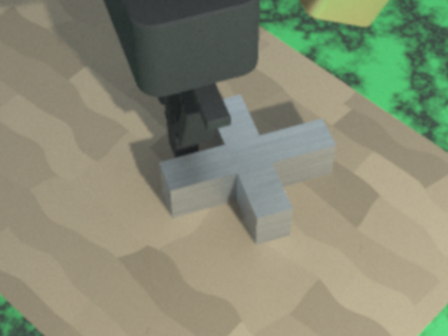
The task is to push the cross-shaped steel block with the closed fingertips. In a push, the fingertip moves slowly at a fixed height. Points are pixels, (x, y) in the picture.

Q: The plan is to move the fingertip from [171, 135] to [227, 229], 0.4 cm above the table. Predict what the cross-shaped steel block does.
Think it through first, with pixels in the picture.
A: In the picture, it goes mostly down.
The center of mass is at [248, 168]. Projected to the push's height, it's at [247, 177].
The push's line passes left of the center of mass.
Pushing down, left of the center of mass, turns it counterclockwise.
Answer: It slides, and turns counterclockwise by about 50° (seen from above).
